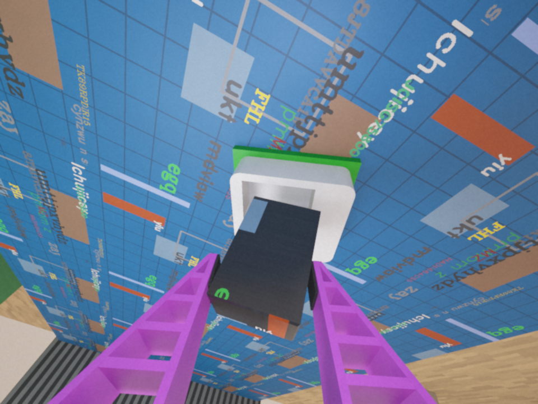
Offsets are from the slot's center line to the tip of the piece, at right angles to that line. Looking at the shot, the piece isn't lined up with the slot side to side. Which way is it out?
Right
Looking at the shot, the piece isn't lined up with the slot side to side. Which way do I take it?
Left
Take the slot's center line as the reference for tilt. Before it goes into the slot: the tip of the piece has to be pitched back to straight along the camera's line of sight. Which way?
Away from the lens
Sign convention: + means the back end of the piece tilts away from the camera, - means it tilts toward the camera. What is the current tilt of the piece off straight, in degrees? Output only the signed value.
+8
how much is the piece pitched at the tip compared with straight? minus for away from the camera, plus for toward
+8°
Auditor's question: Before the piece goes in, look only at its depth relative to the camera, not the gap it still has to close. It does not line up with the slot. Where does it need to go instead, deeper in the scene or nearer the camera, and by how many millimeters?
Nearer the camera, 2.4 mm
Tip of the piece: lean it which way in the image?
Left
